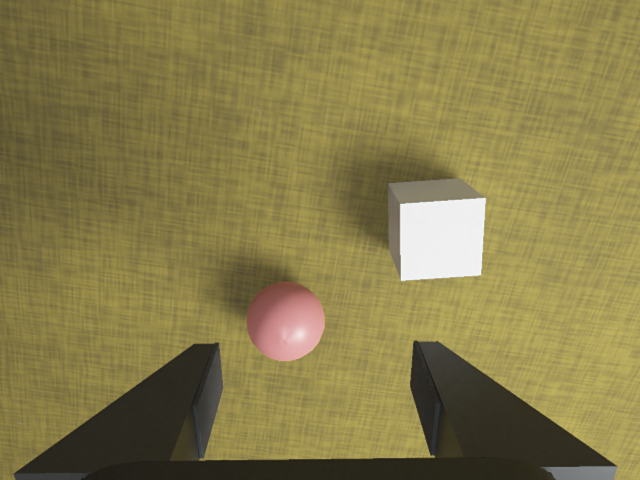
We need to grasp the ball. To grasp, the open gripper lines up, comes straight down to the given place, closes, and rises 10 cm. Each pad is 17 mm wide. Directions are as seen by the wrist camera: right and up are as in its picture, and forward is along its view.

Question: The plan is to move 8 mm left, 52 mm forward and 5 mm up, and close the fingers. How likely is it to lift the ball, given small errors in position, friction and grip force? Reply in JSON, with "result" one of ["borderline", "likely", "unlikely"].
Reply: {"result": "borderline"}

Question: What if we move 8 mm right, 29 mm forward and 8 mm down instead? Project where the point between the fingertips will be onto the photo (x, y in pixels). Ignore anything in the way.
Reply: (338, 364)

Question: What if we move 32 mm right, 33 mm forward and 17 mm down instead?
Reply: (402, 385)

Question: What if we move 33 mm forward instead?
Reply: (317, 341)

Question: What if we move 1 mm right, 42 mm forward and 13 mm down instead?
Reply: (320, 369)

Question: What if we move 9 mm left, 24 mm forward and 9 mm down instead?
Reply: (292, 372)

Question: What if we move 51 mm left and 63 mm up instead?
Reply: (149, 159)

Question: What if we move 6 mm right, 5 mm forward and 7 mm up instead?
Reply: (336, 338)

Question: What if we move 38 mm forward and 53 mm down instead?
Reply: (317, 475)
